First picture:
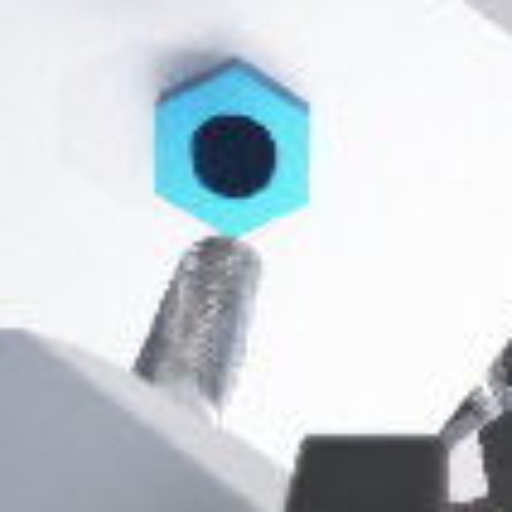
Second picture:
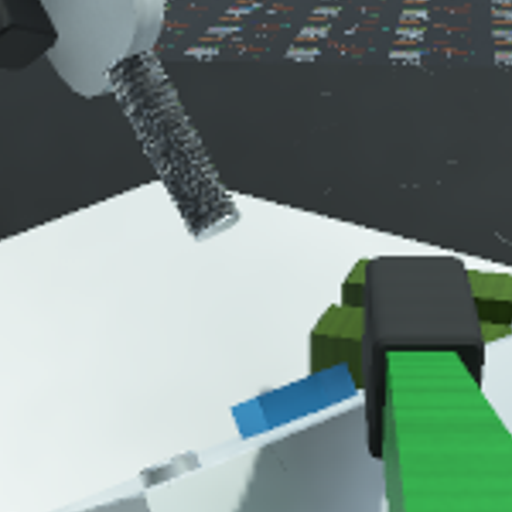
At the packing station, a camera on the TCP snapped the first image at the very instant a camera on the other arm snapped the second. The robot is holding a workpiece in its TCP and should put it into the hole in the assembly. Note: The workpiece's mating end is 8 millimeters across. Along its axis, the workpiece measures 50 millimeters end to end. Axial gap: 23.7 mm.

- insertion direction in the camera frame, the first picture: [-0.11, -0.50, 0.86]
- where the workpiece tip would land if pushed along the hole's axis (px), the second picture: x=279, y=387
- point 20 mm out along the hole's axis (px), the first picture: x=223, y=228
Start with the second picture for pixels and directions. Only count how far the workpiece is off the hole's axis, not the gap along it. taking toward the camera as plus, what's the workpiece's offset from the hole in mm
+2.5 mm
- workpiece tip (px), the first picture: x=223, y=273
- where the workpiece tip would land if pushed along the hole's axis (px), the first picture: x=235, y=183
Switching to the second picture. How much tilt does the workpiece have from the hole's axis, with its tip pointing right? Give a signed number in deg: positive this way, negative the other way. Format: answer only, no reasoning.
+7
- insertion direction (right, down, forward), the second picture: [0.36, 0.93, -0.07]
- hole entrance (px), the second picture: x=287, y=384
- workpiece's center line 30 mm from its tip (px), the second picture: x=119, y=44
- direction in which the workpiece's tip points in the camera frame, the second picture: [0.47, 0.88, -0.07]
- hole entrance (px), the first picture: x=233, y=157
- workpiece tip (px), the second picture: x=218, y=229
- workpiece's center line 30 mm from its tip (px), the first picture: x=158, y=447
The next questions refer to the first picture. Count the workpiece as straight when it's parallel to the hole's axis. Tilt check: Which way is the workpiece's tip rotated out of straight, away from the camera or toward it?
The tip is rotated 4° toward the camera.
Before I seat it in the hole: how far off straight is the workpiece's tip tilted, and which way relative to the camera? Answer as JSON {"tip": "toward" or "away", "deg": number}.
{"tip": "toward", "deg": 4}
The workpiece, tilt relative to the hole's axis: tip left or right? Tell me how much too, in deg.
right, 6 degrees
